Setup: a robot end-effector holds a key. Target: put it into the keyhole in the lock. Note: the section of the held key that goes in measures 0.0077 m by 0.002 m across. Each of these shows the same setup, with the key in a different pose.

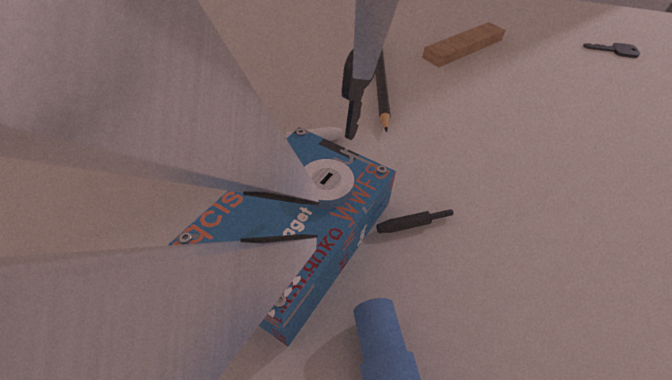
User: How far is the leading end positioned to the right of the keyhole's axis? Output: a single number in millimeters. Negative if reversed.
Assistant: 10.0
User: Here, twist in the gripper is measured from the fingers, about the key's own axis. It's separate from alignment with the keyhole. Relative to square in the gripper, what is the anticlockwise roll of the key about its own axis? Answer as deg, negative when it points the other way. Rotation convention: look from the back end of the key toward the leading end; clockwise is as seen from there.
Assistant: -31
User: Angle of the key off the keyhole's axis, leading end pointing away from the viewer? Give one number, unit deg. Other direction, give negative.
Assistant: 5

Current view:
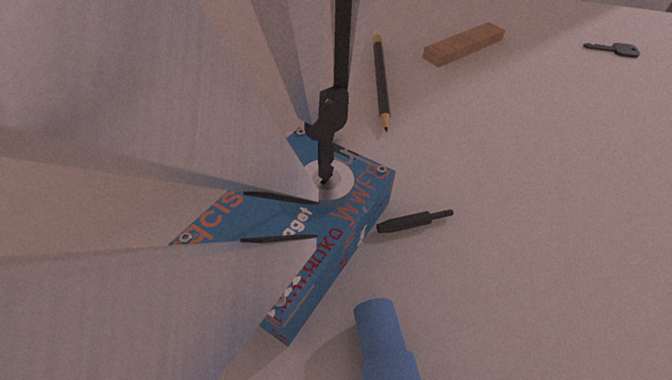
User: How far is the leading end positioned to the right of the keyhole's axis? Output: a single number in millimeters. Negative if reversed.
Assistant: 0.0
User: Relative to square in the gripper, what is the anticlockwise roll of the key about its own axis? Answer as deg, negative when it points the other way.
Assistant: -19
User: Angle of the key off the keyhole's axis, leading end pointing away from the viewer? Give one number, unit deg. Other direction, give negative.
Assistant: -4

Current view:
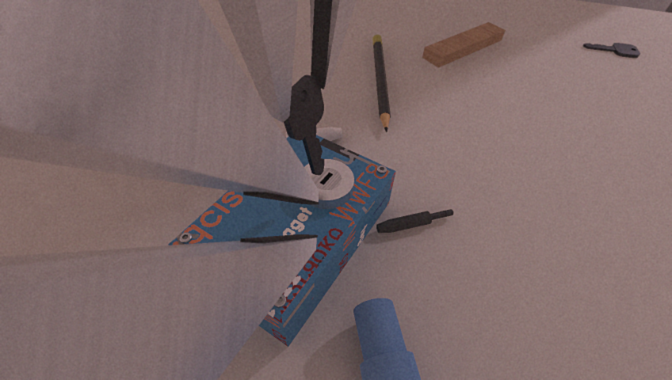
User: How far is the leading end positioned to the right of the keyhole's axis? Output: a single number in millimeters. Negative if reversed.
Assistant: -2.8
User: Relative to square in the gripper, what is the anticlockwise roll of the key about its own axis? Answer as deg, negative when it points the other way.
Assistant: 0
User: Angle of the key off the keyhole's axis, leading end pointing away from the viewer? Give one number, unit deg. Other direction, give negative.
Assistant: 1

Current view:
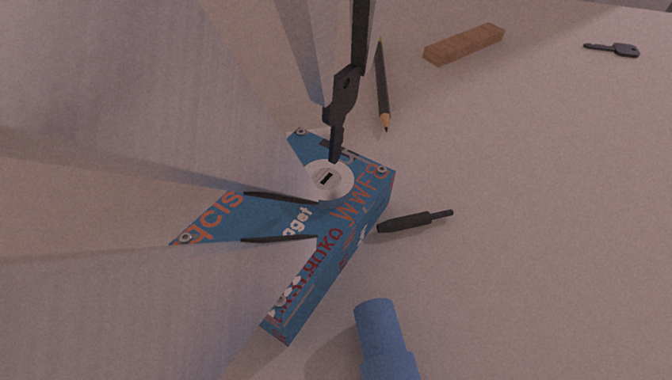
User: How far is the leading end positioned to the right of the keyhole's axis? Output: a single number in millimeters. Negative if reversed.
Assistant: 3.5
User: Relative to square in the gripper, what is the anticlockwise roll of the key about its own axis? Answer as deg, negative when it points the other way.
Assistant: 0
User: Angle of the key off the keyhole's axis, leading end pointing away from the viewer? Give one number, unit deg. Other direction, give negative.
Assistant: 2

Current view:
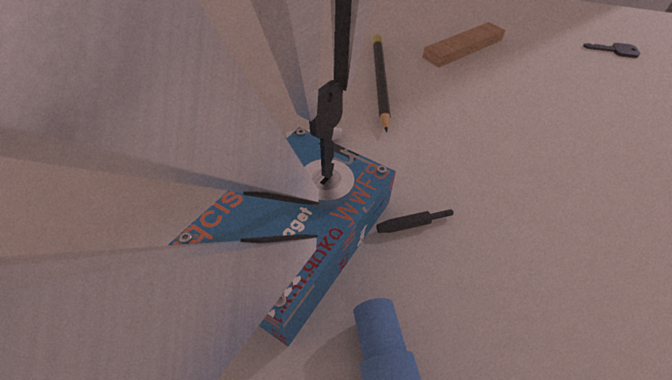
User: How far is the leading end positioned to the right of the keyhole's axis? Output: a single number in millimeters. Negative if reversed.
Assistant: 0.9
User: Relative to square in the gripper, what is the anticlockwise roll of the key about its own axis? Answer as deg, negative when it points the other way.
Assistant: 0
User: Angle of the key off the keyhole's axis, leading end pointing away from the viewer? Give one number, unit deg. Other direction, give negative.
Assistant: -6

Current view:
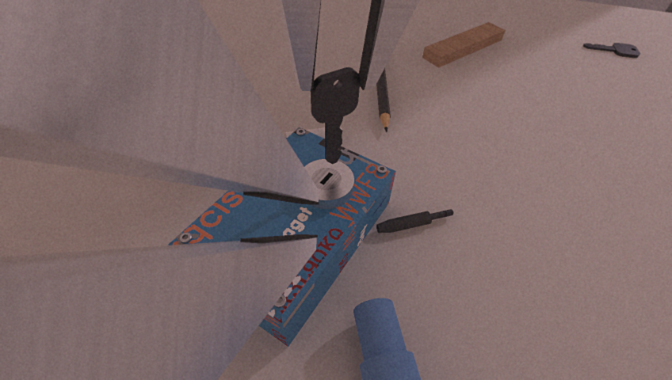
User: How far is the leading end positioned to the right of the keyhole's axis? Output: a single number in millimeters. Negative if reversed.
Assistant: 3.1
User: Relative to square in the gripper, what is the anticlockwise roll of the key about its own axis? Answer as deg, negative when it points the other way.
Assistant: 14
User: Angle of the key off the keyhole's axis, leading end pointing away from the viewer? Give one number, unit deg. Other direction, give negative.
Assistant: 0

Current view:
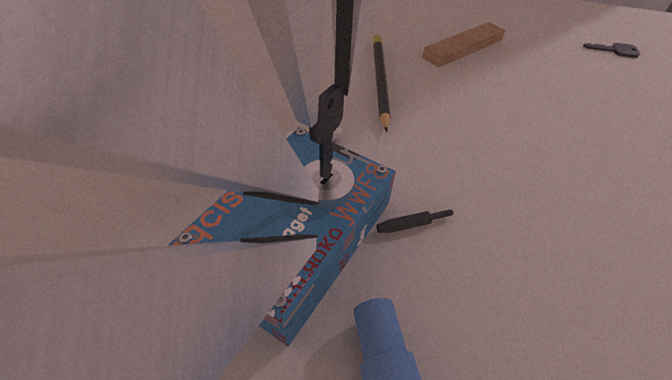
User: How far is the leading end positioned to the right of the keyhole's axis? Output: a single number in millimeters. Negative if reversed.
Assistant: 0.0
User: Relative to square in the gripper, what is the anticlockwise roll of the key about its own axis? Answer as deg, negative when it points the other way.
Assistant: 0
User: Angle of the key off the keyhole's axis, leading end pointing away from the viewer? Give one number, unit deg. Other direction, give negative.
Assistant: 0

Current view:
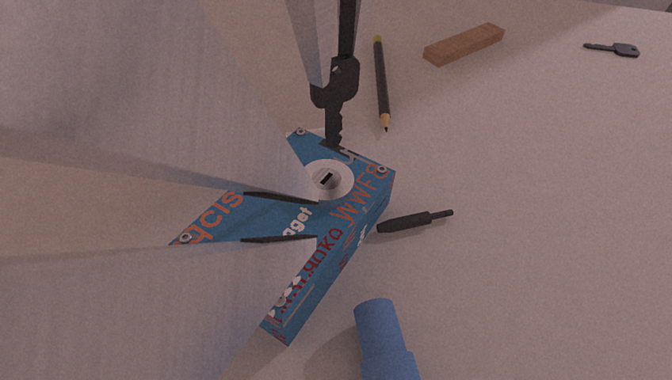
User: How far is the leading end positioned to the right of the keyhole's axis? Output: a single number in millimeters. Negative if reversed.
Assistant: 3.1
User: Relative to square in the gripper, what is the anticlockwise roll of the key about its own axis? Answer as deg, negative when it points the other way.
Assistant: -31
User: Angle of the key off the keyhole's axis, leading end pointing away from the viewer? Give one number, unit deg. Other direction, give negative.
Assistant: 4
